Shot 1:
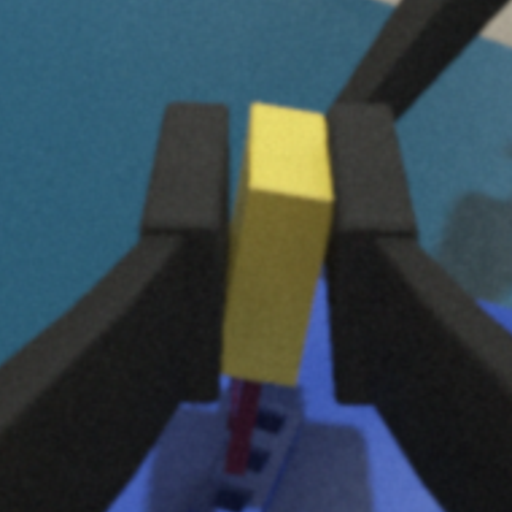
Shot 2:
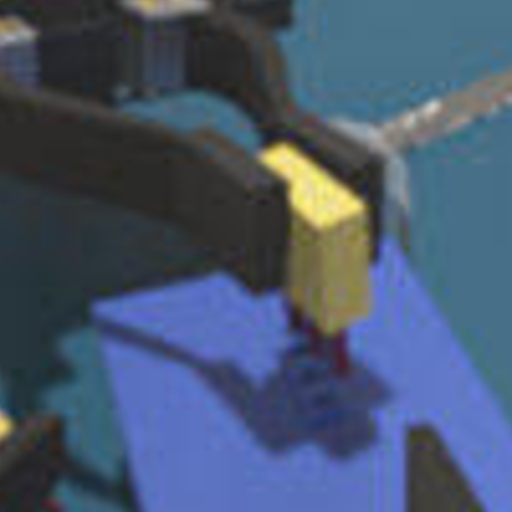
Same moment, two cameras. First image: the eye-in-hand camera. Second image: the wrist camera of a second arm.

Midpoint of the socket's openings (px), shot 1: [249, 457]
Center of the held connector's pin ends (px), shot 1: [236, 426]
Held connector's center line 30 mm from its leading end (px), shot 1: [279, 204]
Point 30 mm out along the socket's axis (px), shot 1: [285, 241]
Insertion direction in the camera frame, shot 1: [-0.14, 0.94, 0.30]
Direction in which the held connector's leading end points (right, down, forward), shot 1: [-0.17, 0.95, 0.27]
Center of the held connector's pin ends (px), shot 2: [318, 351]
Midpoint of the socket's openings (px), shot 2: [309, 372]
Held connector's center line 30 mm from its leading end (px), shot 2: [304, 219]
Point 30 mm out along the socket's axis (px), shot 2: [296, 238]
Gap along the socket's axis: 4.1 mm
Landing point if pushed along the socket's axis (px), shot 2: [319, 368]
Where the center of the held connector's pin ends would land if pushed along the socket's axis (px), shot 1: [231, 454]
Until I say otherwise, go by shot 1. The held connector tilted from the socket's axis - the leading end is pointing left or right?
Left
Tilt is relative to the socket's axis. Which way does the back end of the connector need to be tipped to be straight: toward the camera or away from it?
The back end needs to be tipped toward the camera.
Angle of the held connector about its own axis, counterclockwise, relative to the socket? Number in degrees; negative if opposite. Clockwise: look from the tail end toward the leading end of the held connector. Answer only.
16
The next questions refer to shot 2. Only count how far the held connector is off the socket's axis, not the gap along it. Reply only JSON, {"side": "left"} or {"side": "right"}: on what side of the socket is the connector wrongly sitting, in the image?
{"side": "right"}
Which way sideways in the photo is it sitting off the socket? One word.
right
